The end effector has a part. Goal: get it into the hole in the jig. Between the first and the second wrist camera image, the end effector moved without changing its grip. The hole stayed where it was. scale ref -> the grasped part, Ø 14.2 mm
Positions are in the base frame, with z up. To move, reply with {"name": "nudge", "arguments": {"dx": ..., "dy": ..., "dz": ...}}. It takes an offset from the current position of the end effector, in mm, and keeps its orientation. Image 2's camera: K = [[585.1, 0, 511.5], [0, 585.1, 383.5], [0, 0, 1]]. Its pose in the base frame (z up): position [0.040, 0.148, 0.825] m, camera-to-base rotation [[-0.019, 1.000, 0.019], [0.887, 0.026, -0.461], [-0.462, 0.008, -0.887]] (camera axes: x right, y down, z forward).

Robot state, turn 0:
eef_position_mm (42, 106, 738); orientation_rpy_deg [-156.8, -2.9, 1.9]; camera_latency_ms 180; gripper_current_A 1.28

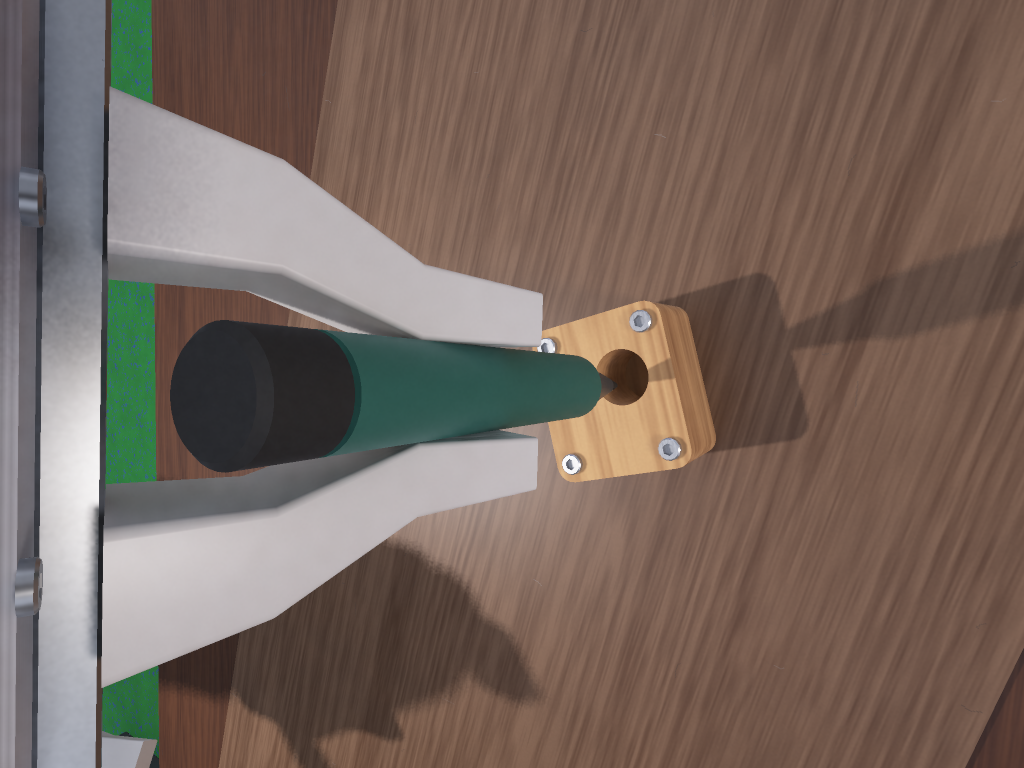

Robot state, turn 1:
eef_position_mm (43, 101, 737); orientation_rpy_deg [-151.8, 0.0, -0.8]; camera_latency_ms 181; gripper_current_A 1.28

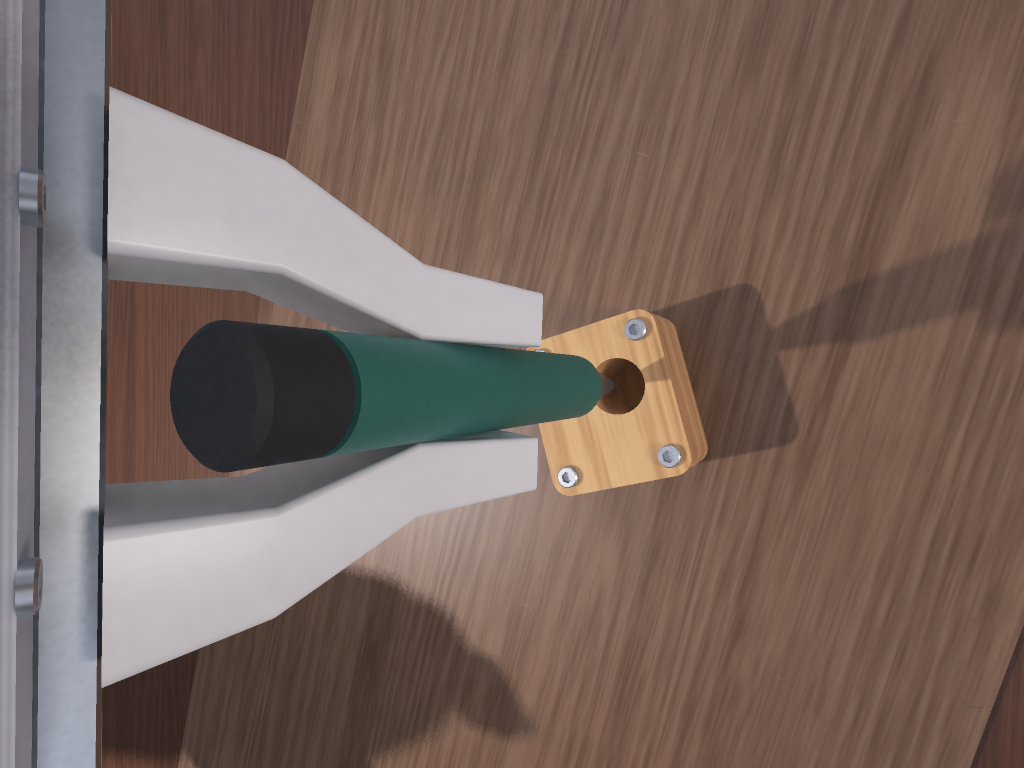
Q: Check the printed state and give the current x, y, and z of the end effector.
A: (43, 101, 737)
